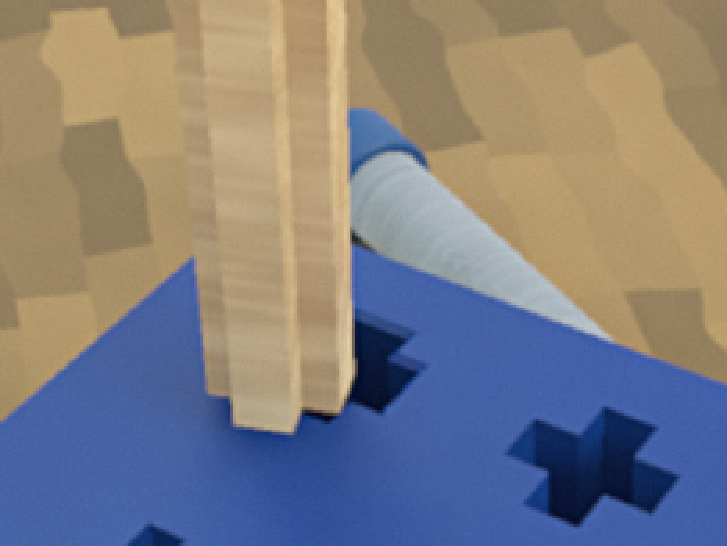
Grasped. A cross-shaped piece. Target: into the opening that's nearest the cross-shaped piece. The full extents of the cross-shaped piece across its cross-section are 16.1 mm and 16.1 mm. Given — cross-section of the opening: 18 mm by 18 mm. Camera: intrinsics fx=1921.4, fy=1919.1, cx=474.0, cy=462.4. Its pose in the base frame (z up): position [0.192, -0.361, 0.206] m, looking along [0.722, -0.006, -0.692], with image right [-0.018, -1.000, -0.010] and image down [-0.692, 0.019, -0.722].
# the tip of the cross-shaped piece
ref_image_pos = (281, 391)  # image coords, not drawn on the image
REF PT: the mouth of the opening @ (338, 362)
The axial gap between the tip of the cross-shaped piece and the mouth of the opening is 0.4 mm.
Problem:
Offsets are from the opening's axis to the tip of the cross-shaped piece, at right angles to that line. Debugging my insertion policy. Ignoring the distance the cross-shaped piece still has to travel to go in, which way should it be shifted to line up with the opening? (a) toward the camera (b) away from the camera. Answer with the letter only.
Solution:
b
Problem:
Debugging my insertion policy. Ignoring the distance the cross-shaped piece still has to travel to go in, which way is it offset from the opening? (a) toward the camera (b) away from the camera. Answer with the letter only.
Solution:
a
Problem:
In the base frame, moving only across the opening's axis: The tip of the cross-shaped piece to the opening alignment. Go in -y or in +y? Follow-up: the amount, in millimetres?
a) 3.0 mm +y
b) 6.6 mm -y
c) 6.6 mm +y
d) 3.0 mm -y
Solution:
b
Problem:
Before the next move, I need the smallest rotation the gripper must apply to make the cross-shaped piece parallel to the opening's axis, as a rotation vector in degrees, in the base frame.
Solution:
[-2, 0, 0]
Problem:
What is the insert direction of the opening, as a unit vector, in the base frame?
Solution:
[0.00, 0.00, -1.00]
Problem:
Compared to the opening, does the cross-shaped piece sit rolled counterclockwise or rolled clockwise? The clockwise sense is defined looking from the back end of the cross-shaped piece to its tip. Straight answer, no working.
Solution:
Counterclockwise
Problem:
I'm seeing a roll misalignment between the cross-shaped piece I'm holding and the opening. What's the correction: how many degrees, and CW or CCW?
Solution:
21° CW
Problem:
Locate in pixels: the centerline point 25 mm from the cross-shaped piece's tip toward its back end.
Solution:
(271, 223)
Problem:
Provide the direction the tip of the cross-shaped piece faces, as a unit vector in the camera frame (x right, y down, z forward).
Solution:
[-0.03, 0.72, 0.69]
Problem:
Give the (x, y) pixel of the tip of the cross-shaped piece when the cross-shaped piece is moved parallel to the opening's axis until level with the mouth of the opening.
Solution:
(281, 393)
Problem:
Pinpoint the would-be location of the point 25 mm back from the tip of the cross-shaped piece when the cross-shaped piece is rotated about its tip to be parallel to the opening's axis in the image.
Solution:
(263, 223)
